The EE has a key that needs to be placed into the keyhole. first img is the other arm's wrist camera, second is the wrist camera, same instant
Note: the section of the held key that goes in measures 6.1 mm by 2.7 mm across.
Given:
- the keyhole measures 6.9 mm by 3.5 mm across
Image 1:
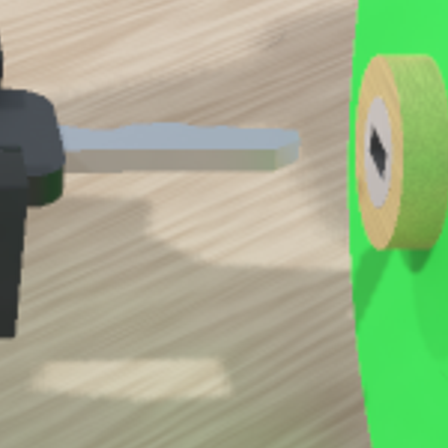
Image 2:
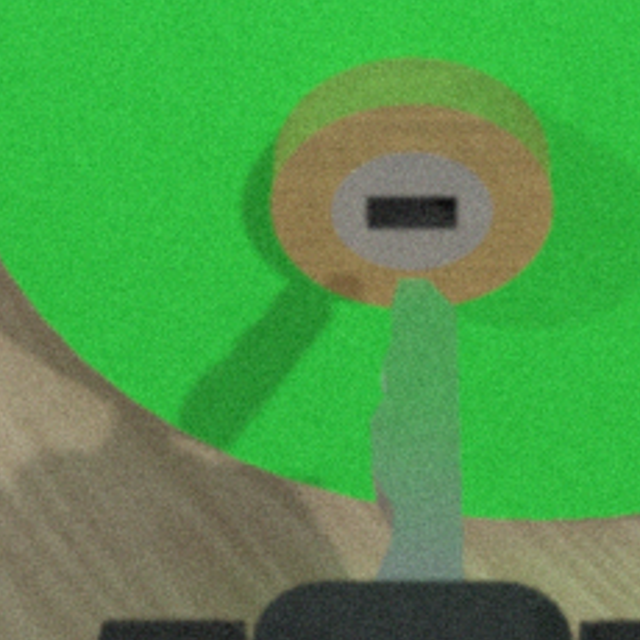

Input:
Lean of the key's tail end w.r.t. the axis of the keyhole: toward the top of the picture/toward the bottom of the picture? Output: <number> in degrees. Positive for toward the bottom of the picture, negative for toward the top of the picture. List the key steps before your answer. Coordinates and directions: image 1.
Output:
Tip at (297, 145)
20 mm back along its center line: (111, 146)
If it were straight, that would be at (111, 146)
The difference has a component of 0.0 px toward the top of the picture
At about 9.5 px/mm, that's 0.0 / 9.5 = 0.0 mm
Its tail end leans asin(0.0 / 20) = 0° that way
Answer: 0
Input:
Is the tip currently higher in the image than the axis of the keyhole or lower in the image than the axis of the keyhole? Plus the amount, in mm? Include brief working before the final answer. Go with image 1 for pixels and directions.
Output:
Tip at (297, 145), keyhole at (378, 152)
Gap along the axis ≈ 9.1 mm
Pushed straight in, it lands at (379, 145)
Its miss has a component of 7.2 px toward the top of the picture
Scale that way ≈ 9.19 px/mm
Offset = 7.2 / 9.19 = 0.8 mm
Answer: 0.8 mm higher
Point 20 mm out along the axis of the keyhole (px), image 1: (196, 153)
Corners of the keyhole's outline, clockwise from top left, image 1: (373, 123), (387, 154), (383, 182), (369, 151)
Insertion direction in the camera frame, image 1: [0.96, -0.02, 0.29]
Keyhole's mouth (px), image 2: (412, 212)
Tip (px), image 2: (412, 291)
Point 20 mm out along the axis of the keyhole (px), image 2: (412, 418)
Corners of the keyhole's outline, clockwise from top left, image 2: (365, 196), (458, 195), (457, 229), (366, 229)
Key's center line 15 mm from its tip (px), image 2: (412, 458)
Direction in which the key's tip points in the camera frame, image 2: [0.00, -0.69, 0.72]
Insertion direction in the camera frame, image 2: [0.00, -0.69, 0.72]
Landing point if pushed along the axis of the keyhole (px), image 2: (412, 203)
